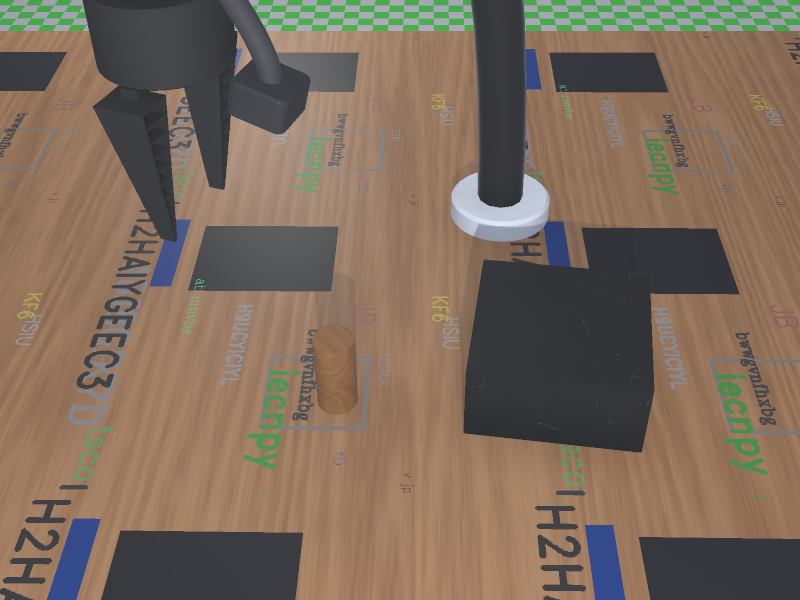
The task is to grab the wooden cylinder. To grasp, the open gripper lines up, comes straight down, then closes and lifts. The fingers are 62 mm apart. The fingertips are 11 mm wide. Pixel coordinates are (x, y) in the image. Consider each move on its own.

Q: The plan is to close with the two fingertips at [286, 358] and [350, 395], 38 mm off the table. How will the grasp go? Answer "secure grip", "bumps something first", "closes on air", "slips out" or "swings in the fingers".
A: slips out

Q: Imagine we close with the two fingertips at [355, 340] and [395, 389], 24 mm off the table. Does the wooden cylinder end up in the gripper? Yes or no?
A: No

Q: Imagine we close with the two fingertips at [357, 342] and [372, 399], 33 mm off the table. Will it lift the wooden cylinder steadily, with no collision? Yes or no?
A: No

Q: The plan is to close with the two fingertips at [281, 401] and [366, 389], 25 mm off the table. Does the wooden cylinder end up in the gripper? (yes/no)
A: no

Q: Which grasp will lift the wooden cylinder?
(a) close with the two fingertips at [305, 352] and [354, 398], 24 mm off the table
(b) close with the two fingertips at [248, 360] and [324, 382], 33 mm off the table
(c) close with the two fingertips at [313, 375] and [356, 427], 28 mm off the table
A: (a)

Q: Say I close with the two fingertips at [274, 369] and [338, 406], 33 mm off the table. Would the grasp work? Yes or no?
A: No
